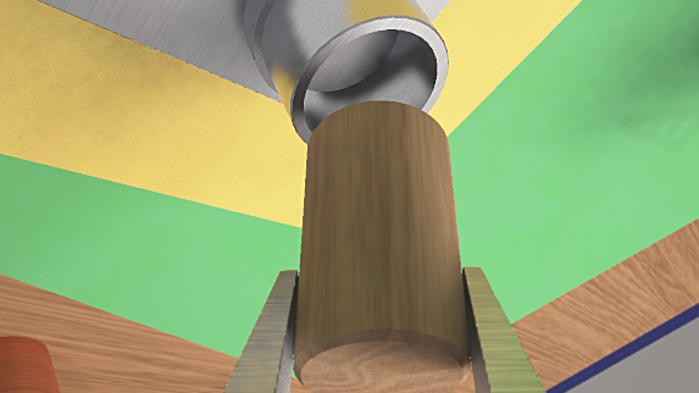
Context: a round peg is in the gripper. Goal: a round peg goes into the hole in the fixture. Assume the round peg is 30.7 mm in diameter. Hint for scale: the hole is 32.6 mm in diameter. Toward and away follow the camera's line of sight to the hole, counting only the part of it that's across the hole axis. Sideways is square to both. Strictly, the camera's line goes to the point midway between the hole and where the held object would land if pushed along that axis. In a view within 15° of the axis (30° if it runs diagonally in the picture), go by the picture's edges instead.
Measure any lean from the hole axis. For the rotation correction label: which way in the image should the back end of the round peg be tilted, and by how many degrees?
Right, 19°
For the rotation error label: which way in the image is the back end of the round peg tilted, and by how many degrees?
Left, 19°
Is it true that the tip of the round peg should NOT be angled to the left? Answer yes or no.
no
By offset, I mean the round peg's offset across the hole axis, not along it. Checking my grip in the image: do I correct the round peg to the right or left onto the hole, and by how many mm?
Right, 4.9 mm
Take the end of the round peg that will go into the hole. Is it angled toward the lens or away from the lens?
Away from the lens
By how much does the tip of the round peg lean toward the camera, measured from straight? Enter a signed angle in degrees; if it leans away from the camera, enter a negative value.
-10°
